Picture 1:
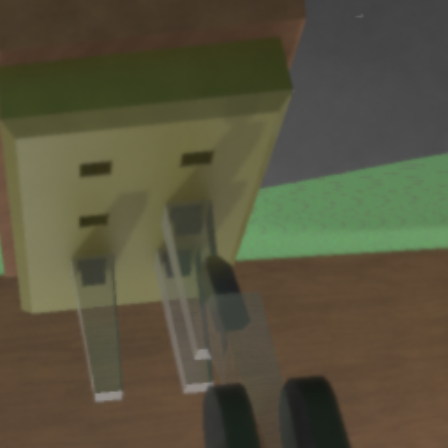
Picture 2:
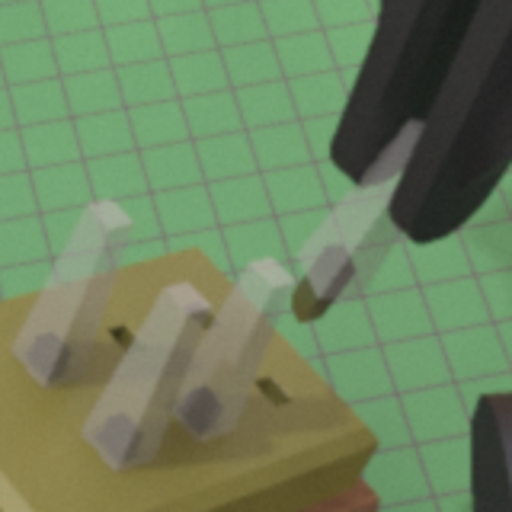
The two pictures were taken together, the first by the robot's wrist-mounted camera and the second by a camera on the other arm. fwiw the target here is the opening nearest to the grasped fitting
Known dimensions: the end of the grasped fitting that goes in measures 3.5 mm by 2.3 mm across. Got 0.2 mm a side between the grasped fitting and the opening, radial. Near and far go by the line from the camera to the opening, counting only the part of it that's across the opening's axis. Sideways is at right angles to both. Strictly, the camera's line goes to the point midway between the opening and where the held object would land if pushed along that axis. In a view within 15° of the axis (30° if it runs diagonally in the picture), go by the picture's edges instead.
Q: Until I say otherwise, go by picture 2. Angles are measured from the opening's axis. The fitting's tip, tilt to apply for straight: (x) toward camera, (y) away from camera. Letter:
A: x
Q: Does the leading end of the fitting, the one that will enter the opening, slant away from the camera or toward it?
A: away
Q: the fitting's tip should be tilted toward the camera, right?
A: yes
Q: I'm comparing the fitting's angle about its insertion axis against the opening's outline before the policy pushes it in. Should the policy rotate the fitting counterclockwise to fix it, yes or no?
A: Yes.
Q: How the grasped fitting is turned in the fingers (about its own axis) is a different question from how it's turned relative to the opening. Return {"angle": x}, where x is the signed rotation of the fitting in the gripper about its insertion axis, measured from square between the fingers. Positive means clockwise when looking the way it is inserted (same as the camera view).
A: {"angle": 16}
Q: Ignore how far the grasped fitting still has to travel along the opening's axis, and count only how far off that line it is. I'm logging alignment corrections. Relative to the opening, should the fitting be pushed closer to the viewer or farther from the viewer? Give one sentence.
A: It should be pushed farther from the viewer.
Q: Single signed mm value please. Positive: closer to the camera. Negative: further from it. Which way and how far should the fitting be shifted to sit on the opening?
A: -3
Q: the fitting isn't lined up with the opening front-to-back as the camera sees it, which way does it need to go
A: back, away from the camera
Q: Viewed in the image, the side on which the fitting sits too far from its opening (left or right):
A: Left
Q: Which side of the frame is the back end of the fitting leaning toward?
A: Right
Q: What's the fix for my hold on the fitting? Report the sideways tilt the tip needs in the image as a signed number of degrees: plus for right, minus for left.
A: 6°
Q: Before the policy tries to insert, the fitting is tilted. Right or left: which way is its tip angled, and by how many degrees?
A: Left, 6 degrees
